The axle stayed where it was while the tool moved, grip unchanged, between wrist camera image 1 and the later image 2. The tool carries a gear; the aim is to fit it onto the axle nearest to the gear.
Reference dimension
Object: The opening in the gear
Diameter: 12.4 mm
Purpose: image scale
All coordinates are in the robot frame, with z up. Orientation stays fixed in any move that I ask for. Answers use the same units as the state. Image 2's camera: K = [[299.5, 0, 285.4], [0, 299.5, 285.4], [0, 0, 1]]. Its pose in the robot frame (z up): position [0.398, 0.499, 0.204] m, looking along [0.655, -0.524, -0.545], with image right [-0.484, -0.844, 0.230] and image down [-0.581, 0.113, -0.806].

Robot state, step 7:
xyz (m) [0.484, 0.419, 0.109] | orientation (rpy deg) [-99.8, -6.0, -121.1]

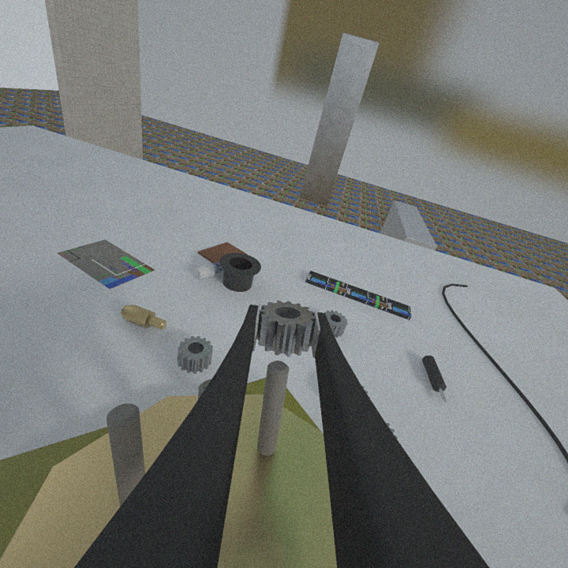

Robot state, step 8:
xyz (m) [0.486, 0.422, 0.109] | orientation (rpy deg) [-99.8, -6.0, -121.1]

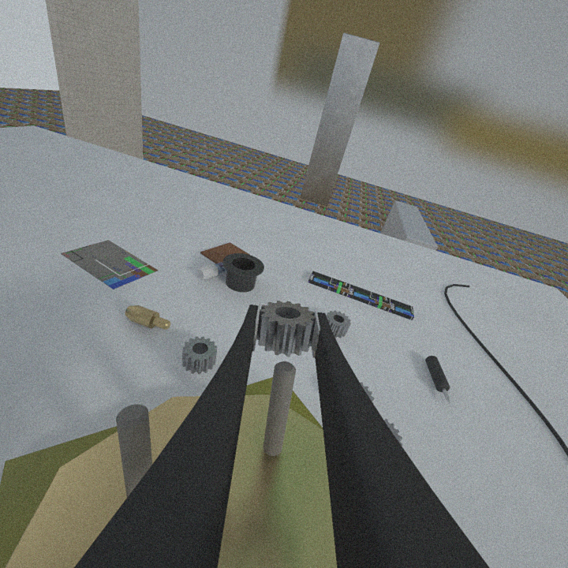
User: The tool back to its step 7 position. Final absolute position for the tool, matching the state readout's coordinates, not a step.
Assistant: [0.484, 0.419, 0.109]
